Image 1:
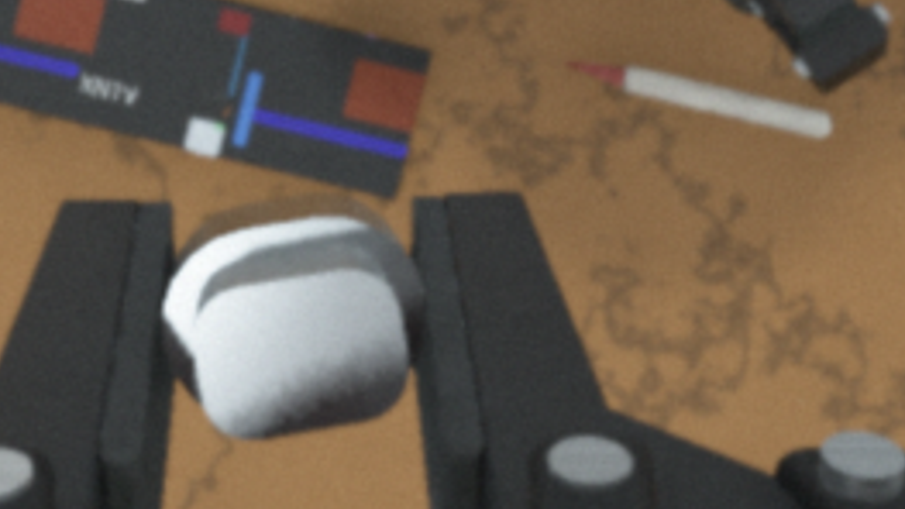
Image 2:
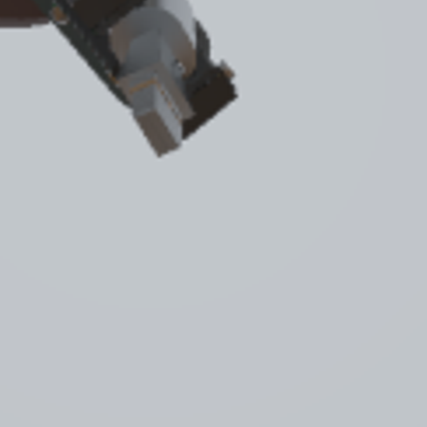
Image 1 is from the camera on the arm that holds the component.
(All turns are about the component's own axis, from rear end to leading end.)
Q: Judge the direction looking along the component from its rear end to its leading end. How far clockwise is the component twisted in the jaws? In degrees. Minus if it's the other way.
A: -8
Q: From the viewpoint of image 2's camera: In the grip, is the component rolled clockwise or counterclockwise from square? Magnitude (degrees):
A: clockwise, 8°
